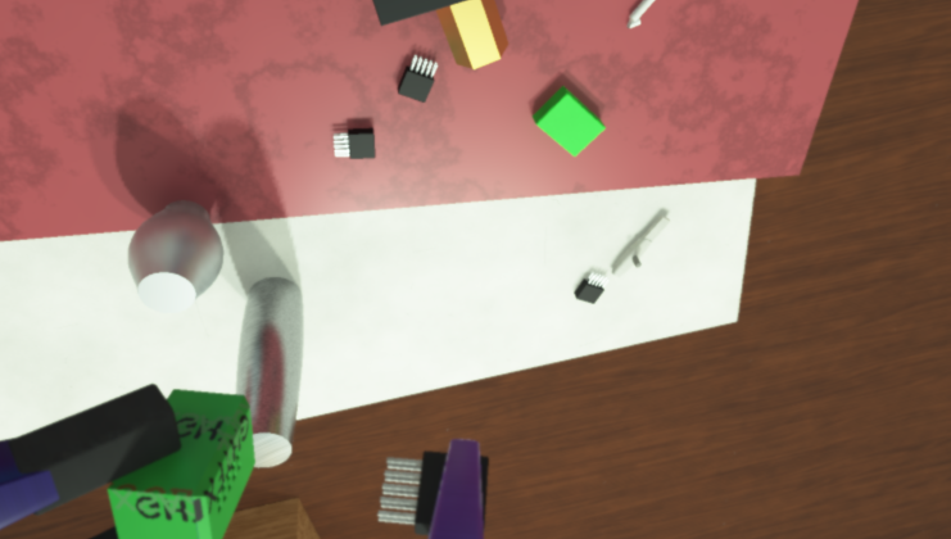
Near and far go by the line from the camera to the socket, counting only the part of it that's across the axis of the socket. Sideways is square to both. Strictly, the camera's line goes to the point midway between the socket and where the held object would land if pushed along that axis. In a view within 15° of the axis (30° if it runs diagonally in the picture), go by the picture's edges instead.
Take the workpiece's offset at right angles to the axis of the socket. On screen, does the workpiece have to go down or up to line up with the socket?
Down
